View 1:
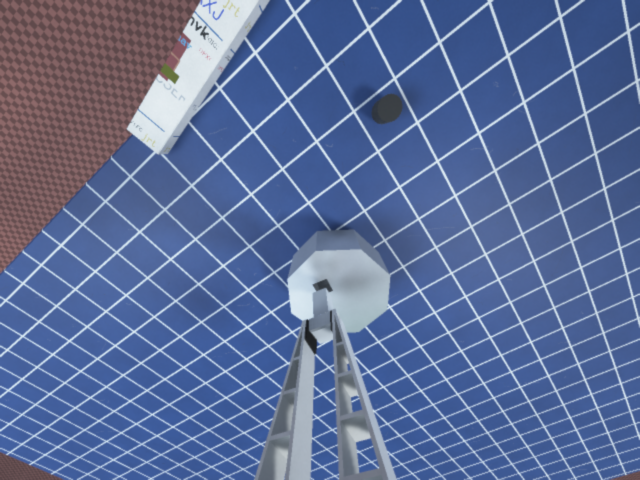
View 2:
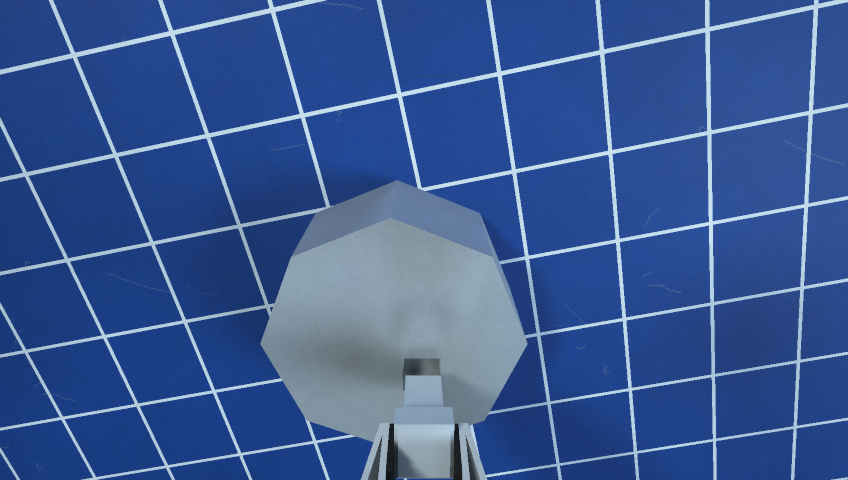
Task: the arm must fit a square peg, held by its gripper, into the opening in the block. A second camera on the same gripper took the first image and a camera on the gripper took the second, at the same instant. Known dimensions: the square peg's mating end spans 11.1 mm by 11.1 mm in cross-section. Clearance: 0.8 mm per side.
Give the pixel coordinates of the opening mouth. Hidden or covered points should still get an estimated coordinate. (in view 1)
(322, 287)

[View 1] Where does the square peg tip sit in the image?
(322, 295)

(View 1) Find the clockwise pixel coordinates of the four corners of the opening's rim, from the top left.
(312, 284), (326, 278), (333, 290), (318, 296)

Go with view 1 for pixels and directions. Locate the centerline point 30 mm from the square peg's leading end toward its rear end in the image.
(325, 329)

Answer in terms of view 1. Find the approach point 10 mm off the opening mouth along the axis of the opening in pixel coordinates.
(322, 295)

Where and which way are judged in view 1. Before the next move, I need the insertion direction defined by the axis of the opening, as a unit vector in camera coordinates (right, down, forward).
[0.00, -0.39, 0.92]

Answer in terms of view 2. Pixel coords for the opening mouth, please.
(421, 374)

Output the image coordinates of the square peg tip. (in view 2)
(423, 391)

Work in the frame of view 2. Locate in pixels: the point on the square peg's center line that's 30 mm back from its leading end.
(424, 444)

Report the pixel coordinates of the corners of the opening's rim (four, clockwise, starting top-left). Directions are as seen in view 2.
(402, 358), (440, 358), (440, 390), (402, 390)

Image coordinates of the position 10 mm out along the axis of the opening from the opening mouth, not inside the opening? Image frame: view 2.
(421, 393)

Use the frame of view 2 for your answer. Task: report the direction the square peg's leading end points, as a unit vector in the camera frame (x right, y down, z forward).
[-0.01, -0.20, 0.98]

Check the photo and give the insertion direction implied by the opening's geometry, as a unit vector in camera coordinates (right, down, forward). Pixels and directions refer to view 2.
[0.00, -0.37, 0.93]

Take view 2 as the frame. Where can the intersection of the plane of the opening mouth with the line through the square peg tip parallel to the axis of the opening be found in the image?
(423, 374)

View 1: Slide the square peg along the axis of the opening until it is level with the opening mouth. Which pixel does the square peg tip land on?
(322, 287)

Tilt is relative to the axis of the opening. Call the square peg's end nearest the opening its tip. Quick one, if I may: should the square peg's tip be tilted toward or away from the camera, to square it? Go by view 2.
Toward

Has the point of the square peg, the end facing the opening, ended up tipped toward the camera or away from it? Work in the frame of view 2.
Away from it

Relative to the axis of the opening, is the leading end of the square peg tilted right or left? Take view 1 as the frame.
left
